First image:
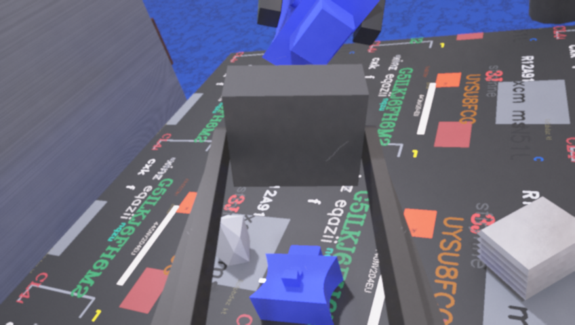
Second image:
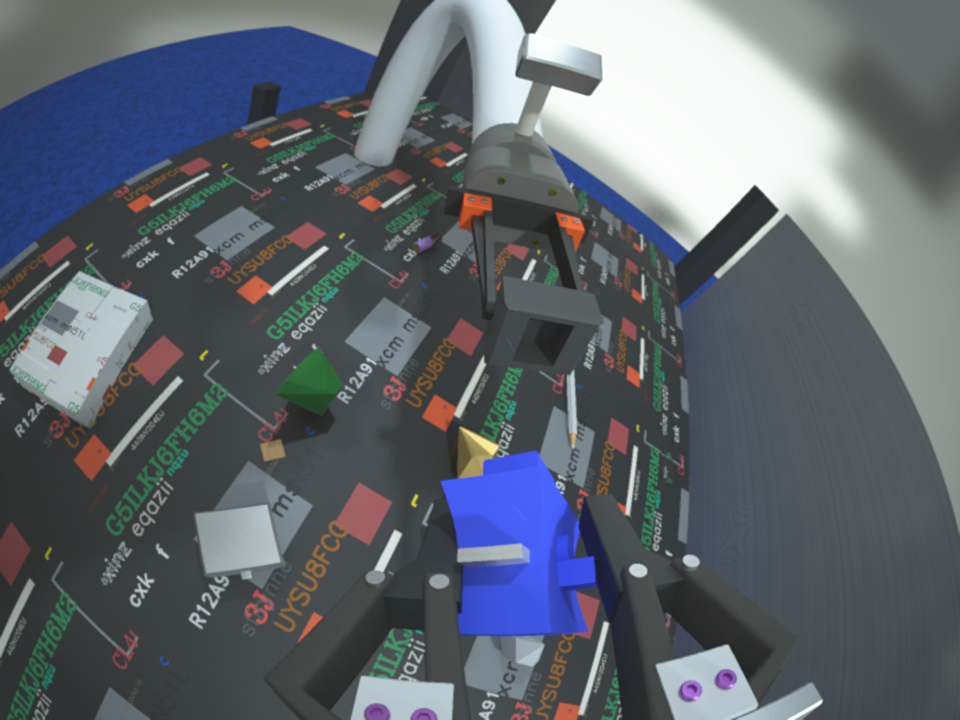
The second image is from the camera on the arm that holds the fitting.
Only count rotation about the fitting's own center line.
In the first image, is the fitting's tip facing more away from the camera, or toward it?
Toward
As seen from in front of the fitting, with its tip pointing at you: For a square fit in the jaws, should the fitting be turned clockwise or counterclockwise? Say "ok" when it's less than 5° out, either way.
Counterclockwise
